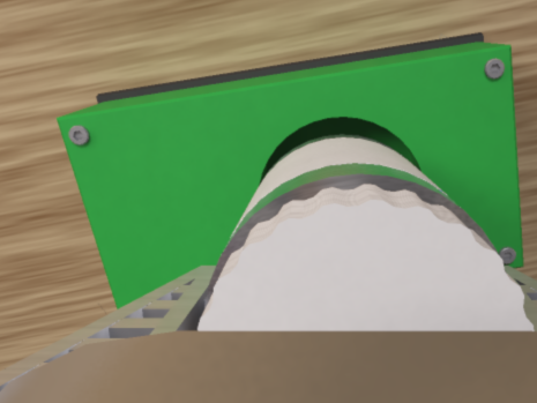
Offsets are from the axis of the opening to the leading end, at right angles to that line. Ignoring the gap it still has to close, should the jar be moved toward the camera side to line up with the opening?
Yes
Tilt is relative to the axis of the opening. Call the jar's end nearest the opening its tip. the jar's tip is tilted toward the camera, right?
no
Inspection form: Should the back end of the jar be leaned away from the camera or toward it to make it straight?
The back end should be leaned 4° away from the camera.
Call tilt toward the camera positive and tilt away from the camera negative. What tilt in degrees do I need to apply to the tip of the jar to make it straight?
+4°
